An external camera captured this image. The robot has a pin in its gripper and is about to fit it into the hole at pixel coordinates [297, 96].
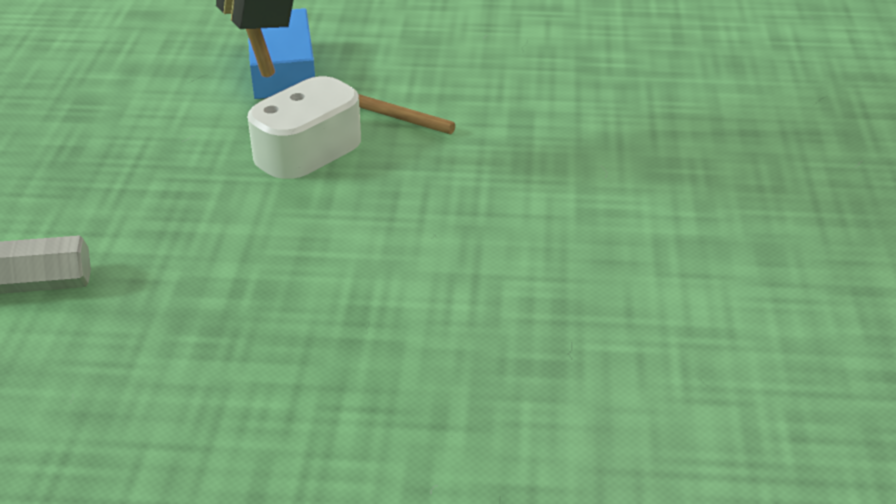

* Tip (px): (268, 73)
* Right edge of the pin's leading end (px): (275, 72)
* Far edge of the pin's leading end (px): (268, 69)
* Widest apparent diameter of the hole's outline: 15 px
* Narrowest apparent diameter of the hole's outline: 8 px
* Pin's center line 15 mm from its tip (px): (255, 35)
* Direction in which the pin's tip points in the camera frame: [0.16, 0.69, 0.70]
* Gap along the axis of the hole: 14 mm
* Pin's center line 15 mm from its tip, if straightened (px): (263, 32)
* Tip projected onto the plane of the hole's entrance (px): (272, 111)

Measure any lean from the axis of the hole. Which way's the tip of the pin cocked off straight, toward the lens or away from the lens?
Away

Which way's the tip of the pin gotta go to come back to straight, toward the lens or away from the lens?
Toward

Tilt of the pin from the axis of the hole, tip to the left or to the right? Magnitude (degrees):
Right, 10°

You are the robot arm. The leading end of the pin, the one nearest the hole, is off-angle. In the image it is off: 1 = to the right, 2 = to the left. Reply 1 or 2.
1

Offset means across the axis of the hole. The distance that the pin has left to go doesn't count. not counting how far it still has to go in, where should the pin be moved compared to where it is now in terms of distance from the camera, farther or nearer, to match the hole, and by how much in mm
farther, 8 mm

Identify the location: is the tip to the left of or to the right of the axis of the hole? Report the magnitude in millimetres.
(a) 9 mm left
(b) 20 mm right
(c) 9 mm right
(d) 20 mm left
a
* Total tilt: 11°
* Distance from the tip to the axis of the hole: 12 mm
